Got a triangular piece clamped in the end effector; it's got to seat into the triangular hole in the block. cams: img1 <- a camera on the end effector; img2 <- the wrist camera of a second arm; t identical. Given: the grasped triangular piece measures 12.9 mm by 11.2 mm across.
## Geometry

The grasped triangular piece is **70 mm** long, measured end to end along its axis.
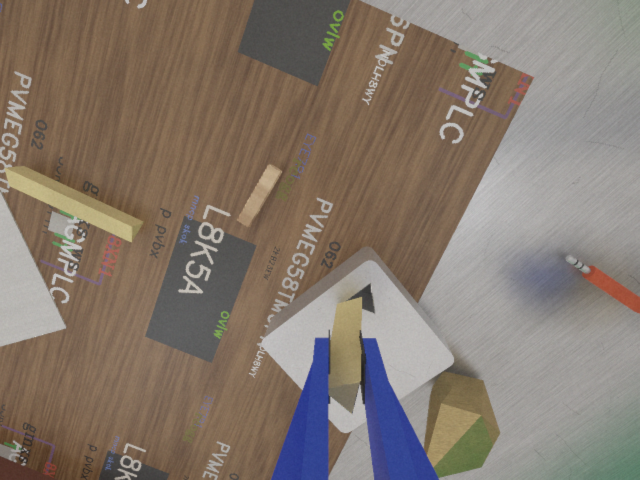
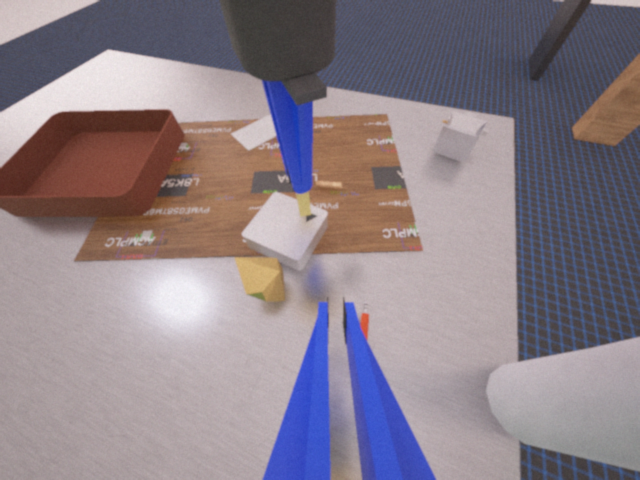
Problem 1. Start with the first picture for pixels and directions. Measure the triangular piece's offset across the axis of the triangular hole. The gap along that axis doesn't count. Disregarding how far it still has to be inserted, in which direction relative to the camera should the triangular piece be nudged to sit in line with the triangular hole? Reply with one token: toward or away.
toward

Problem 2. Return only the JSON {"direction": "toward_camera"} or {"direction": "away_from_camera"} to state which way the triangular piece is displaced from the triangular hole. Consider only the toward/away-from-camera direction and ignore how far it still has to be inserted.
{"direction": "away_from_camera"}

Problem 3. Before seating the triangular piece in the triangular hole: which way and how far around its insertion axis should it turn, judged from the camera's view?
counterclockwise 20.5°

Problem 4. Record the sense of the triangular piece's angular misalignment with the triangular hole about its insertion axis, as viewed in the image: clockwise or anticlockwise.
clockwise

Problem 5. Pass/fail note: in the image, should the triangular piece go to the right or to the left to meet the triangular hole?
To the right

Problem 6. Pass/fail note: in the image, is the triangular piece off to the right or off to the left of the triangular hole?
Off to the left

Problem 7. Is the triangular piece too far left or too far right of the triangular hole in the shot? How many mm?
Left, 5.9 mm

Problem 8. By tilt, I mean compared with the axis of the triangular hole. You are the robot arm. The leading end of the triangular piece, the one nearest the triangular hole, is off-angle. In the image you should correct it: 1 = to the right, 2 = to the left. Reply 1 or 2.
2

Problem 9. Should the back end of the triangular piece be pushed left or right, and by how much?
Right, 2.8°

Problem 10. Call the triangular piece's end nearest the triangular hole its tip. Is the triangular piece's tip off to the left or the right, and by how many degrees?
The right, 2.8°
